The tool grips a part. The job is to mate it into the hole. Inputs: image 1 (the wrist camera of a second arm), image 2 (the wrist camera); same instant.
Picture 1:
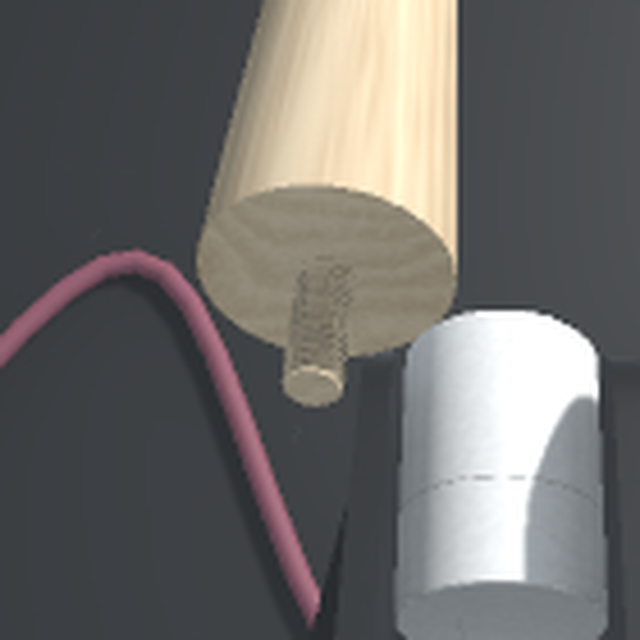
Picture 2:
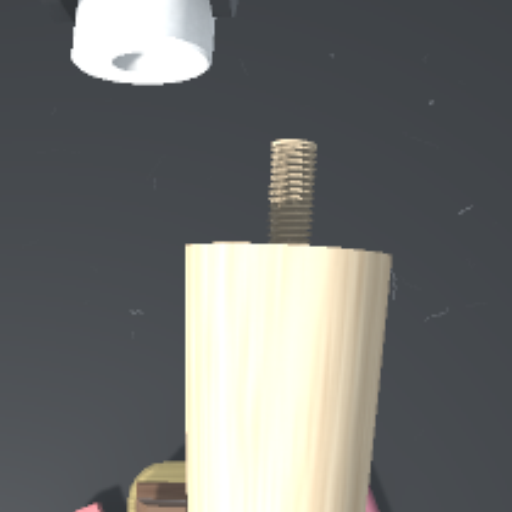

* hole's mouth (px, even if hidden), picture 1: (501, 361)
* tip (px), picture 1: (312, 389)
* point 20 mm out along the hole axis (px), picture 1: (502, 181)
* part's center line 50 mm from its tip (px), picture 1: (356, 48)
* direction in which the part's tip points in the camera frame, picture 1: [0.01, 0.67, -0.74]
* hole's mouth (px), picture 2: (141, 63)
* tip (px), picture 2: (294, 143)
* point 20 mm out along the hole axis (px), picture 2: (129, 230)
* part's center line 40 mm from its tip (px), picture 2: (279, 443)
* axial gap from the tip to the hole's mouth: 5.8 mm
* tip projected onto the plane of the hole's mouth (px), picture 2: (296, 101)
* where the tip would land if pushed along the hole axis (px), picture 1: (307, 442)

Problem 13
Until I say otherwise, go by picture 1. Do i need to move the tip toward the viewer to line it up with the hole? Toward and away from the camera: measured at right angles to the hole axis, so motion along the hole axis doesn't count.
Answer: yes

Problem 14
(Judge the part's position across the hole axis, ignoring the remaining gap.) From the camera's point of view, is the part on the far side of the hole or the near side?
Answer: The far side

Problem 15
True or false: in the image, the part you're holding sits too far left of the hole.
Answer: True

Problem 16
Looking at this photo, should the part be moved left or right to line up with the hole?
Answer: It should be moved right.

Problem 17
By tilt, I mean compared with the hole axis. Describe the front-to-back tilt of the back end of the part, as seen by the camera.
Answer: Leaning away from the camera

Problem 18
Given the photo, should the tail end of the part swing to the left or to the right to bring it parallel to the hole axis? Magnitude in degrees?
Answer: left, 1°
